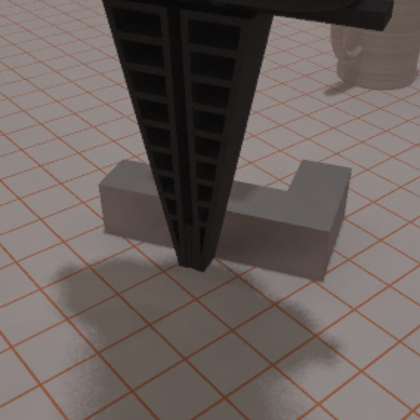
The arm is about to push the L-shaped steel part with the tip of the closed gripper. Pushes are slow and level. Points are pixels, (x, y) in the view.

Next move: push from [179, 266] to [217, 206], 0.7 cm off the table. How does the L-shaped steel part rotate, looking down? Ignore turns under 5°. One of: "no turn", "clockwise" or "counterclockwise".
clockwise
